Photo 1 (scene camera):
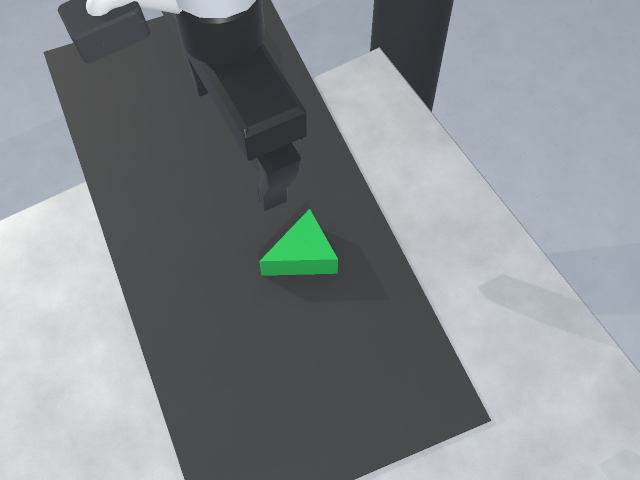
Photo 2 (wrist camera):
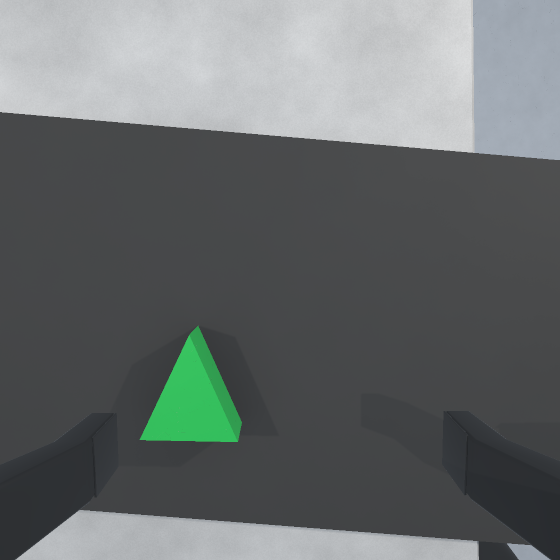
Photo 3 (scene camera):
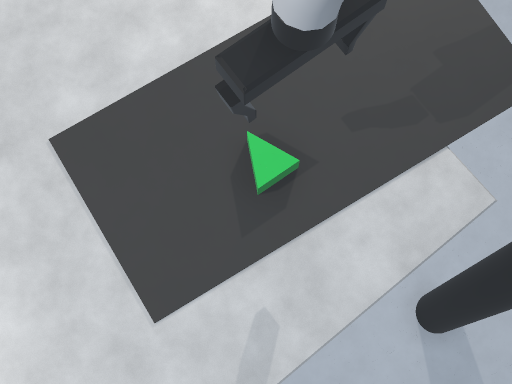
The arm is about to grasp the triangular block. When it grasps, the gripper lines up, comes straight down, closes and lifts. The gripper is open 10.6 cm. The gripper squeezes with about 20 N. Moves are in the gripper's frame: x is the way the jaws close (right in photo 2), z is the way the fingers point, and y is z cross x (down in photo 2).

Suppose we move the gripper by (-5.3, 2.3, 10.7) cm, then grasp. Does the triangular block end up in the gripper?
Yes.

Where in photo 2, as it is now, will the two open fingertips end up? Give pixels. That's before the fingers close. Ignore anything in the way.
(91, 396) and (280, 395)

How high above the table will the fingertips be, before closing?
1.8 cm
